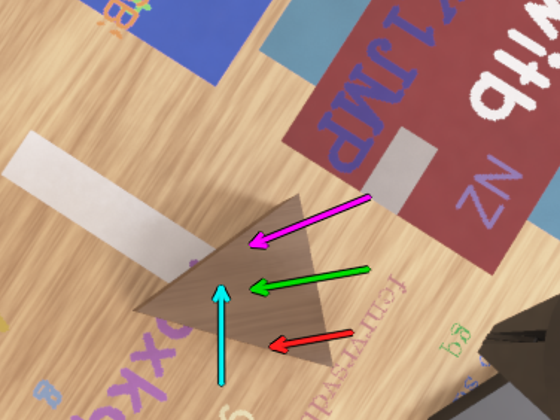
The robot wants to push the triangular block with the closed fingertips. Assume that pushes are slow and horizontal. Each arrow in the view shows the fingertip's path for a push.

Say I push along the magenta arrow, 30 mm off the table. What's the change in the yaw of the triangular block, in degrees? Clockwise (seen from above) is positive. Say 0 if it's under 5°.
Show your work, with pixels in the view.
The push goes from (368, 197) to (252, 244).
In the view, it goes mostly left.
The center of mass is at (246, 291). Projected to the push's height, it's at (251, 290).
The push's line passes above the center of mass.
Pushing left, above the center of mass, turns it counterclockwise.
Answer: -34
